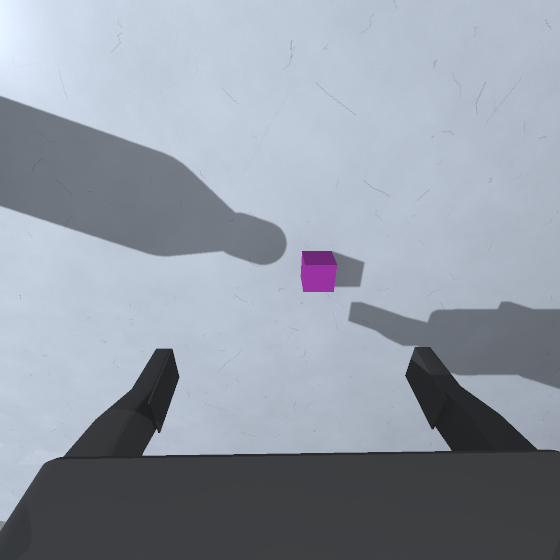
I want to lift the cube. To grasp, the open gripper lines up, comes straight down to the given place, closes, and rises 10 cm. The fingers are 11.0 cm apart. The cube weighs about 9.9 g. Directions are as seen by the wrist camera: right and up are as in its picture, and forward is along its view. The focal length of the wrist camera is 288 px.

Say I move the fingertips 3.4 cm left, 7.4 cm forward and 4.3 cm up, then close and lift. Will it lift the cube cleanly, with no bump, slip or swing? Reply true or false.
false

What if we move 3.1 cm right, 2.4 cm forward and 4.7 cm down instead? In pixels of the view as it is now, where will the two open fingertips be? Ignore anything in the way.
[248, 436] and [445, 433]

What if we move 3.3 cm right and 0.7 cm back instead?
[245, 367] and [490, 366]

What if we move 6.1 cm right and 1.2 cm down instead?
[307, 388] and [537, 386]

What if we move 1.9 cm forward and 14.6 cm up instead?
[189, 79] and [393, 83]

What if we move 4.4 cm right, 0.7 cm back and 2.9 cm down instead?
[270, 433] and [513, 430]

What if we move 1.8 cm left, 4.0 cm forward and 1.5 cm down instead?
[170, 368] and [350, 367]

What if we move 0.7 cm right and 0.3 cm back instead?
[188, 365] and [426, 363]

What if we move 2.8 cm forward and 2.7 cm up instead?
[194, 300] and [387, 300]
